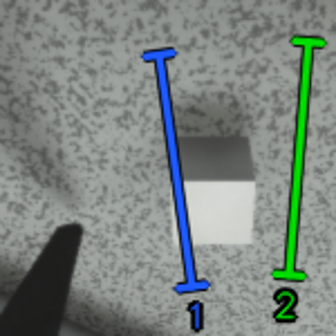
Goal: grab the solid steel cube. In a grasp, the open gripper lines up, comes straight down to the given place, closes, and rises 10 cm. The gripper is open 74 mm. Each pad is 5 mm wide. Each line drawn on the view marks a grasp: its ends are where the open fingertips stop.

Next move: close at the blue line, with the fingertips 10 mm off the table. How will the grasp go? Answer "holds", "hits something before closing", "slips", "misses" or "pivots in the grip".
holds
